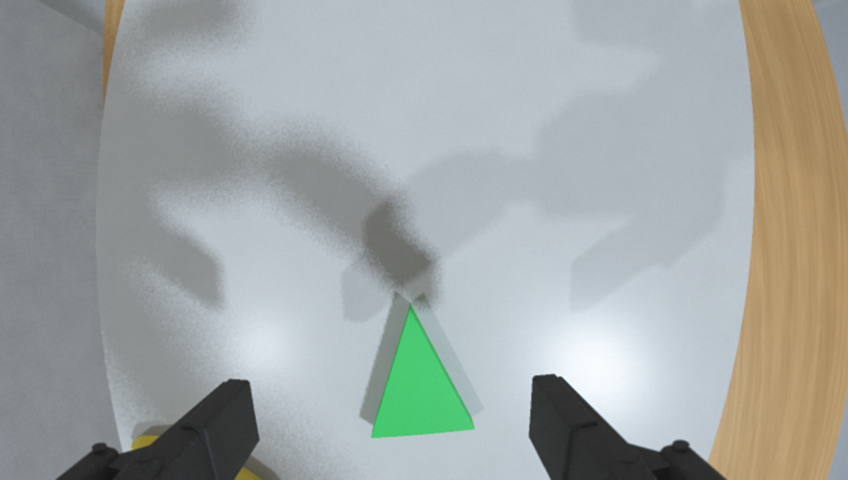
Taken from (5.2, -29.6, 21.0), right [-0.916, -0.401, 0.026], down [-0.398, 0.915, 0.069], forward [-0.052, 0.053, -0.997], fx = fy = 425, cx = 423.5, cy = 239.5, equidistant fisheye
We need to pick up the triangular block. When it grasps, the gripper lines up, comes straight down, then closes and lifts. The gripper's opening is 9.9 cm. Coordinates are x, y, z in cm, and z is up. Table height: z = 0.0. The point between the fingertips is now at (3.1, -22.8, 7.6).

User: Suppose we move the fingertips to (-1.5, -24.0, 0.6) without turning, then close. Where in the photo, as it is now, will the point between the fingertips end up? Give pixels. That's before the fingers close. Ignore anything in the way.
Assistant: (488, 364)

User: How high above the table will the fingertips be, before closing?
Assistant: 0.6 cm

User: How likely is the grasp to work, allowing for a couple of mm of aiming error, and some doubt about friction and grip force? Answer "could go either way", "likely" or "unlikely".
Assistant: unlikely

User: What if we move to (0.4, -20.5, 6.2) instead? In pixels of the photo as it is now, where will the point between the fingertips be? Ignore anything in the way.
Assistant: (431, 467)

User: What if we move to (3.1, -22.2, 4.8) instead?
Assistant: (387, 397)

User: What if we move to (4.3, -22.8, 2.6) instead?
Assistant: (371, 355)

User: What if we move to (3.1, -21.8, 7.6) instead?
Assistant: (379, 437)
